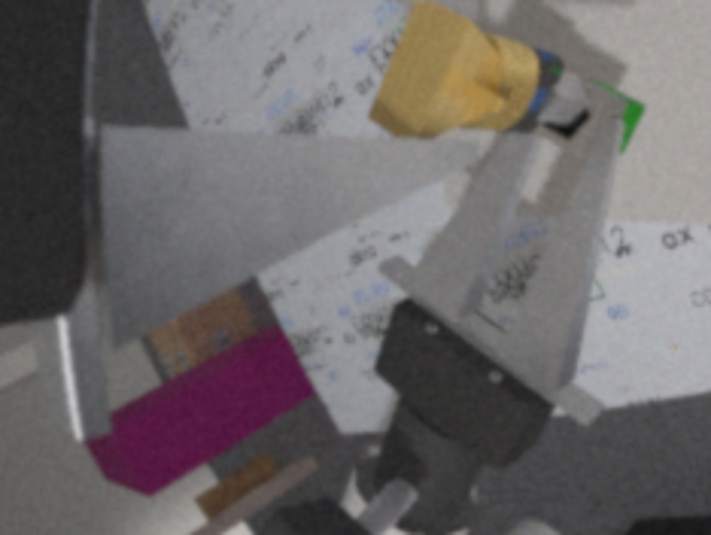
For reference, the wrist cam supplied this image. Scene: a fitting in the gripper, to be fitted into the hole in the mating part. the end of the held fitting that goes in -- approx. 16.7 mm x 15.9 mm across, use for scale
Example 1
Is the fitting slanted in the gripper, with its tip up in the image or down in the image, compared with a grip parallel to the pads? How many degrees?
0°
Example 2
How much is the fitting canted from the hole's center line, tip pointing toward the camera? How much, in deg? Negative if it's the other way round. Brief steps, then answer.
If it were straight, the fitting would be seen about 24° from end-on
It's seen about 24° from end-on
Its back end leans 24 - 24 = 0°
=> 0
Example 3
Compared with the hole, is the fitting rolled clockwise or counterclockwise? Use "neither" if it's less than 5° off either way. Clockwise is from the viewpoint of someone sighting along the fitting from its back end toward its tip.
neither
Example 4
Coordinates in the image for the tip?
(566, 98)
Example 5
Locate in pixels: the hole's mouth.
(565, 112)
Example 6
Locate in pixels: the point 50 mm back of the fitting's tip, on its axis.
(492, 84)
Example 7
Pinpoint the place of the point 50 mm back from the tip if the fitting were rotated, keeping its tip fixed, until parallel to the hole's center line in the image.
(491, 84)
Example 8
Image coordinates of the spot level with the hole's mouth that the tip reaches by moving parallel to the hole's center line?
(569, 98)
